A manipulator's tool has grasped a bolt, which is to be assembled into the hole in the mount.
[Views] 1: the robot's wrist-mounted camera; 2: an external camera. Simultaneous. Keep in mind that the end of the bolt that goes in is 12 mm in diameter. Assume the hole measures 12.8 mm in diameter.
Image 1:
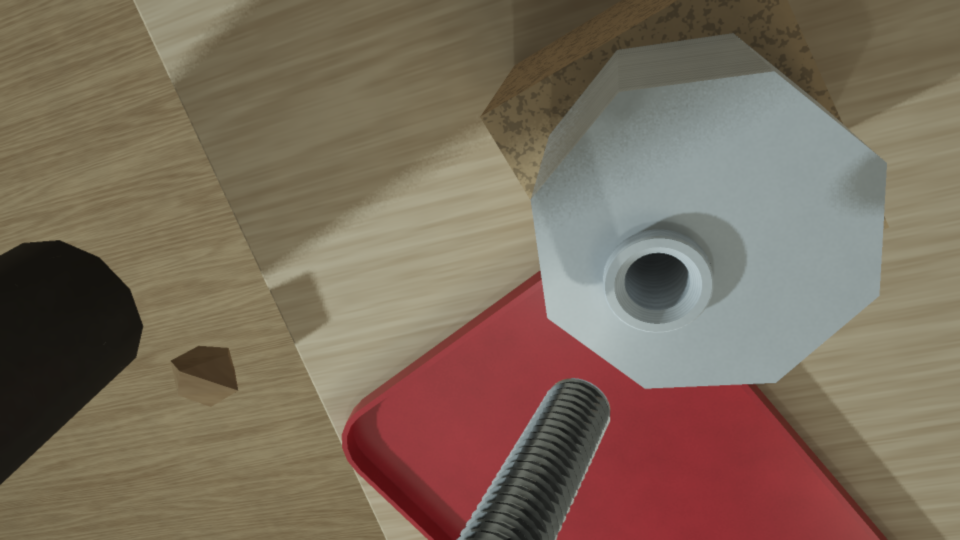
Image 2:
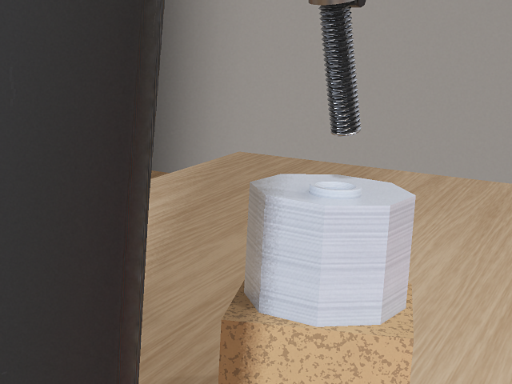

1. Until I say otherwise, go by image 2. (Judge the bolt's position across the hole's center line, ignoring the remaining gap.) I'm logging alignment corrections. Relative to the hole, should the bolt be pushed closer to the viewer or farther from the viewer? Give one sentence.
It should be pushed farther from the viewer.

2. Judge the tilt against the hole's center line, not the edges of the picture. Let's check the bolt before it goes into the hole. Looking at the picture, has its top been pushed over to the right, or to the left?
Left

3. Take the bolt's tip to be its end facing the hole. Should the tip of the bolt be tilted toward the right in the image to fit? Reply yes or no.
no

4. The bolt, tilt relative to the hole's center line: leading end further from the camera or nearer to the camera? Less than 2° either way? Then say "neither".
further

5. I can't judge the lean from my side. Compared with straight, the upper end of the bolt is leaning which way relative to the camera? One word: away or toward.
toward

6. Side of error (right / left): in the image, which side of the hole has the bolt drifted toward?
Right

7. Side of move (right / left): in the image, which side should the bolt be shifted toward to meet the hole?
Left

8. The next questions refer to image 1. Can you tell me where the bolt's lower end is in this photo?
[579, 405]

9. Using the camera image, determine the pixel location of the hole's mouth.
[657, 286]

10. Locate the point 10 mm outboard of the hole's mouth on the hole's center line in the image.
[660, 310]

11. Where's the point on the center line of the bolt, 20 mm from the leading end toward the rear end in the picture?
[542, 474]

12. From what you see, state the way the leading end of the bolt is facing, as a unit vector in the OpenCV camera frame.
[0.40, -0.38, 0.83]

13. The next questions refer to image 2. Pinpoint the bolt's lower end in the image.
[345, 131]

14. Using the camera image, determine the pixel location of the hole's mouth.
[335, 185]

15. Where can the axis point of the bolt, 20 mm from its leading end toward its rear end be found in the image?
[341, 81]

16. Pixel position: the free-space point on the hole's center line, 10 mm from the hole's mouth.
[337, 161]

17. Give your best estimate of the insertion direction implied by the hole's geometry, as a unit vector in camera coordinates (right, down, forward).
[-0.05, 0.98, 0.20]

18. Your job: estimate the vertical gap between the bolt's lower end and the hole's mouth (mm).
24.6

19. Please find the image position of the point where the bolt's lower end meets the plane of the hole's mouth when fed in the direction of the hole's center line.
[341, 194]

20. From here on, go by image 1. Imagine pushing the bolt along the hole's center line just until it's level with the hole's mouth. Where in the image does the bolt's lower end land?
[583, 336]
